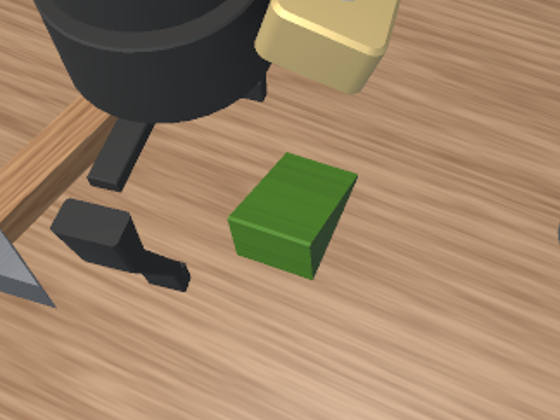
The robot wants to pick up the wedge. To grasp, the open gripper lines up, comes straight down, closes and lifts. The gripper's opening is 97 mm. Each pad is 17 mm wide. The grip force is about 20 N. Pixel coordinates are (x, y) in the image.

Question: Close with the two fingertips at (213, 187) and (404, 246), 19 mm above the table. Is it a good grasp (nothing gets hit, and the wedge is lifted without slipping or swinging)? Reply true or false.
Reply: true
